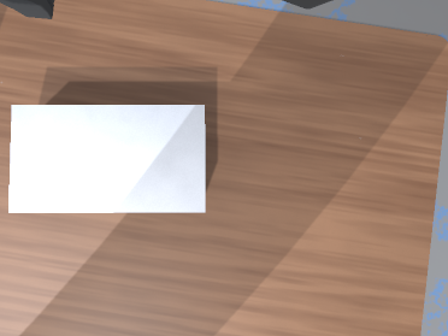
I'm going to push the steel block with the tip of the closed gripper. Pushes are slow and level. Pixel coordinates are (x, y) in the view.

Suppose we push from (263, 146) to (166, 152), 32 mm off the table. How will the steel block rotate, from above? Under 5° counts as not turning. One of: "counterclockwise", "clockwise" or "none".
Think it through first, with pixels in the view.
In the view, it goes mostly left.
The center of mass is at (113, 158).
The push's line passes through the center of mass.
Pushing left, through the center of mass, slides it with almost no turn.
Answer: none
